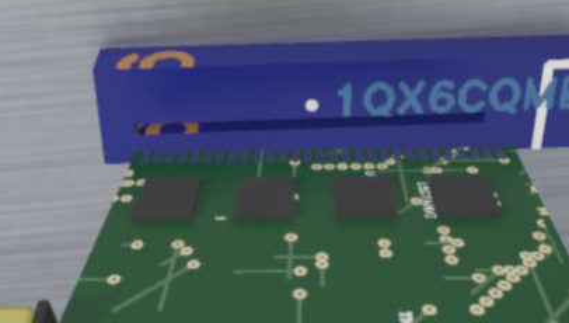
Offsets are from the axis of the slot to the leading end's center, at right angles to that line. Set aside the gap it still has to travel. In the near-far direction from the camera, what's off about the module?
It's too near the camera.

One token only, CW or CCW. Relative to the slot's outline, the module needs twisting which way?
CW

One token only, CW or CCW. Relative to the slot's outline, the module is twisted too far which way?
CCW

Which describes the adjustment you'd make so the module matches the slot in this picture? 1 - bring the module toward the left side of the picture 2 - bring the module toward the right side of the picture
1

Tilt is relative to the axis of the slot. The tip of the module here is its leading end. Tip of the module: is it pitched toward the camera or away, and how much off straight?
Away, 7°

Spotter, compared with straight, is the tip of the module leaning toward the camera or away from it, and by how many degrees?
Away from the camera, 7°

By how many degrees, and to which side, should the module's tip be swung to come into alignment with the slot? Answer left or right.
4 degrees, left

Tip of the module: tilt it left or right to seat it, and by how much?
Left by 4°
